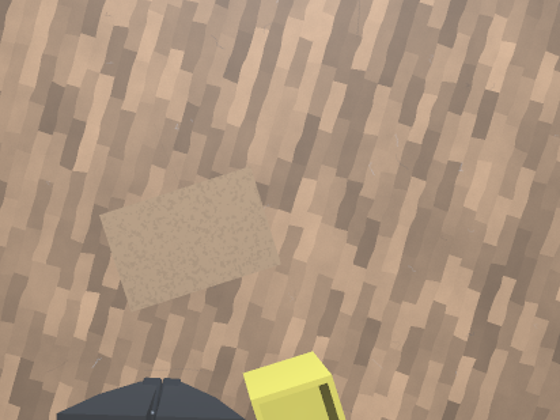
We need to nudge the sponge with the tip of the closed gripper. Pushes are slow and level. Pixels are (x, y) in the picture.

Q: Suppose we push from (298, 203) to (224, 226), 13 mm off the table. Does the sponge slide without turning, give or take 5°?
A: Yes
